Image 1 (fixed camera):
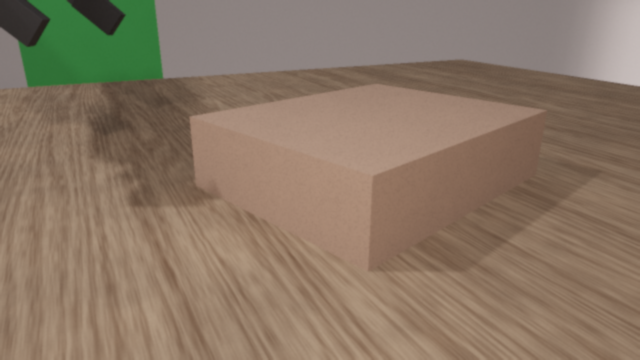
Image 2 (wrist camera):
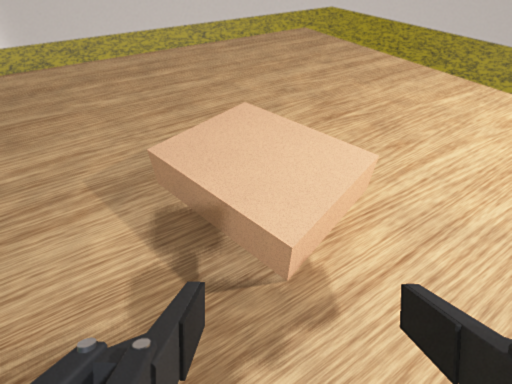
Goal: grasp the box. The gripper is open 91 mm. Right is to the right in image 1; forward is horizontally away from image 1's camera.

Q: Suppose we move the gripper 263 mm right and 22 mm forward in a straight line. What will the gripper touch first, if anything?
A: Nothing
